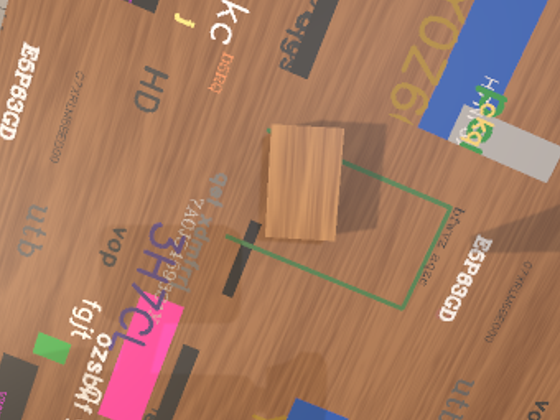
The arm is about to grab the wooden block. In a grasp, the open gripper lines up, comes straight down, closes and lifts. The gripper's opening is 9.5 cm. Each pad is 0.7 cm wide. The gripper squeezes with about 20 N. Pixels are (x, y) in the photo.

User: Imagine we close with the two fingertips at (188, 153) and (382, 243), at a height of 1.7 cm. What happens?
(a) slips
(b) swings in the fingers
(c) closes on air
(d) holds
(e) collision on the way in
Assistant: d
